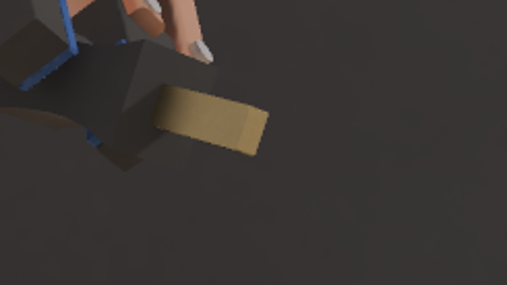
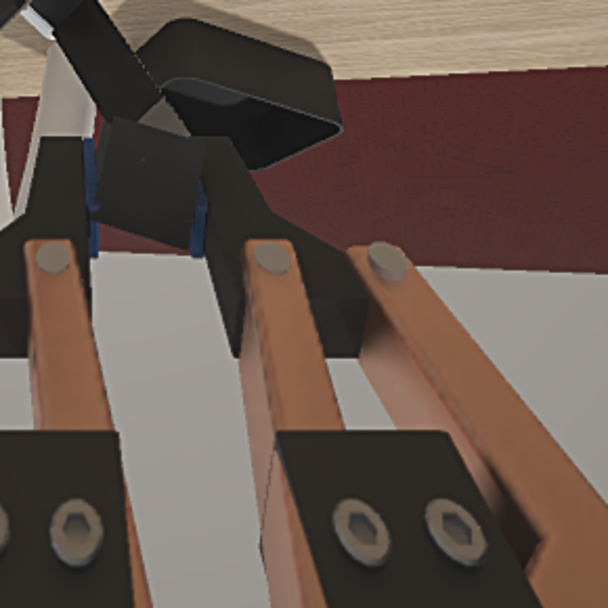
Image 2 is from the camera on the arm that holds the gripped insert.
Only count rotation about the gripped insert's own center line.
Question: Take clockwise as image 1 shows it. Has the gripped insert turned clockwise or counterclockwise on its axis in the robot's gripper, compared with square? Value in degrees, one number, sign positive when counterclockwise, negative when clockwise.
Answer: 16
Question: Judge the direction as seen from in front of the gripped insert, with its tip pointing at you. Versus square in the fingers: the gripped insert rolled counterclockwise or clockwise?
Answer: Counterclockwise
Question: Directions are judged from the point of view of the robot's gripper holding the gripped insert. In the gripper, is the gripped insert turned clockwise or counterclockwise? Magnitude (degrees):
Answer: Clockwise, 16°
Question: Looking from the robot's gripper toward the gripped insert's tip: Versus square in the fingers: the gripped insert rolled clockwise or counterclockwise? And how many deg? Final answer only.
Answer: Clockwise, 16°
